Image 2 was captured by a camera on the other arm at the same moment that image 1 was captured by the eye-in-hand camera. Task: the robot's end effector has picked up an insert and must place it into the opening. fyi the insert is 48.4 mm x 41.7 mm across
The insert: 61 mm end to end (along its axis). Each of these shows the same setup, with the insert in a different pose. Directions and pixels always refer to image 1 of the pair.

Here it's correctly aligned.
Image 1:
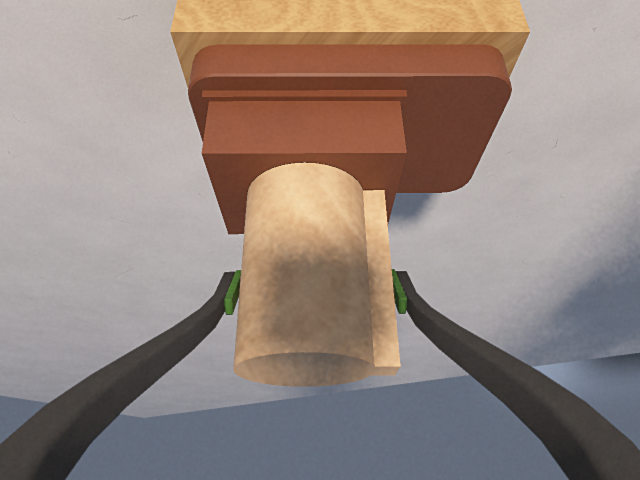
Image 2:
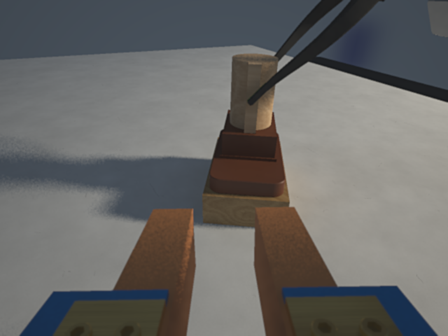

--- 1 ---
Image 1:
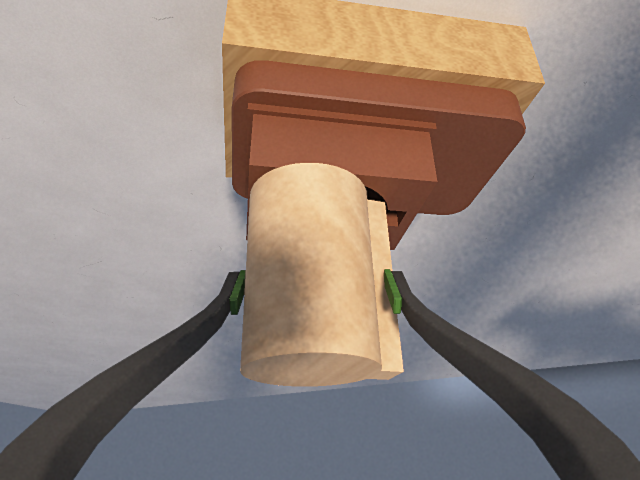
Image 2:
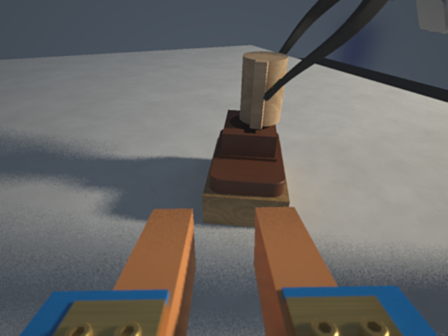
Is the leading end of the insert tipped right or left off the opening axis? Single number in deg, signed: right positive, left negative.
-1
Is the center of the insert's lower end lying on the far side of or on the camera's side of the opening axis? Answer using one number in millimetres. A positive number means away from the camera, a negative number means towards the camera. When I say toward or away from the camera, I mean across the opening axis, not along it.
-11.1
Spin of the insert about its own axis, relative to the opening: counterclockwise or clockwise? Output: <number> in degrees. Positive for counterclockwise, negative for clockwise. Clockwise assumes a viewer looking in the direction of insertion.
-9
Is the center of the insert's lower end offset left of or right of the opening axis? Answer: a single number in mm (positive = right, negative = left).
-8.8
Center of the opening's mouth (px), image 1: [332, 213]
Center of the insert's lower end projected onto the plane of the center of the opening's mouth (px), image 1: [308, 197]
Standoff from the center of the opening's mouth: 0.6 mm
